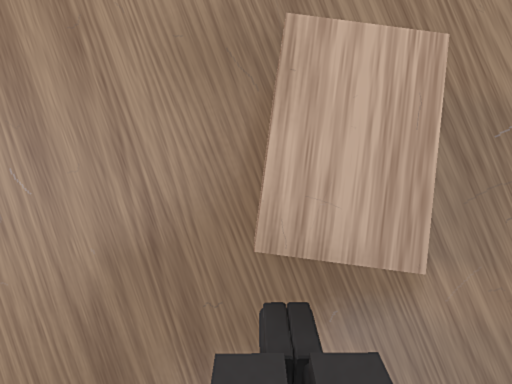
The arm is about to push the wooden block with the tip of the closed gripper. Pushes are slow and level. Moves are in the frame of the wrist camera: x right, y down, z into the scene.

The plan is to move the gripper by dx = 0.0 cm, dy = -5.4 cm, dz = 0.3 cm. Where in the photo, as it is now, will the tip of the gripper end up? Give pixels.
(284, 162)

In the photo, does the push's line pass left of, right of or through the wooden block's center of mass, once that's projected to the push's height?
Left of it

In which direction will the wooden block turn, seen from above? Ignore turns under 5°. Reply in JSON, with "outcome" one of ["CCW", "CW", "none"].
{"outcome": "CW"}
